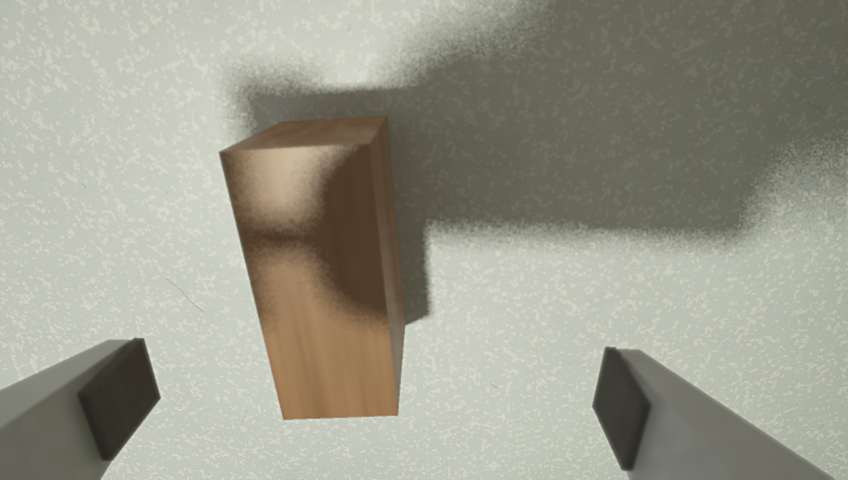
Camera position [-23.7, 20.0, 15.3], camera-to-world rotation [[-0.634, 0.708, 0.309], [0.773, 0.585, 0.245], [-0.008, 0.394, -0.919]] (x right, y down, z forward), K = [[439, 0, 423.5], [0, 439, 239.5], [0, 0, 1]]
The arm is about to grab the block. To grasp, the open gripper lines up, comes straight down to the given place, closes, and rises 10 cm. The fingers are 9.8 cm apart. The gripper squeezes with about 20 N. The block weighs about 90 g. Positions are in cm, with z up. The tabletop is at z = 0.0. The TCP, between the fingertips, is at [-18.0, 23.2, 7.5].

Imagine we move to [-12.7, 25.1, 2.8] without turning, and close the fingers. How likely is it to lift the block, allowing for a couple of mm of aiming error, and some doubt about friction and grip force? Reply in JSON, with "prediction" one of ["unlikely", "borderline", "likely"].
{"prediction": "unlikely"}

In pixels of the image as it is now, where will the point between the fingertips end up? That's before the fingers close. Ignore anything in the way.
[343, 400]

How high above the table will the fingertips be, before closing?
2.8 cm

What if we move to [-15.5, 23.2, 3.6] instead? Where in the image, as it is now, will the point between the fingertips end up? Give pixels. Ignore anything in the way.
[342, 337]

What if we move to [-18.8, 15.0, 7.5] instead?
[13, 95]
